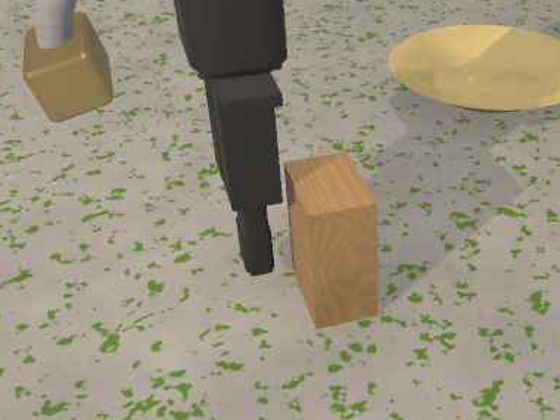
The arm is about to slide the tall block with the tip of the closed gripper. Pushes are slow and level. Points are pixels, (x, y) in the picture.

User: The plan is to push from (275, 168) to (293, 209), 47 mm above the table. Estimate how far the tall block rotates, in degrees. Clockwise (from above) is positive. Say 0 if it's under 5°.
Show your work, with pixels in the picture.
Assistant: In the picture, it goes mostly down.
The center of mass is at (331, 240). Projected to the push's height, it's at (330, 219).
The push's line passes left of the center of mass.
Pushing down, left of the center of mass, turns it counterclockwise.
Answer: -21
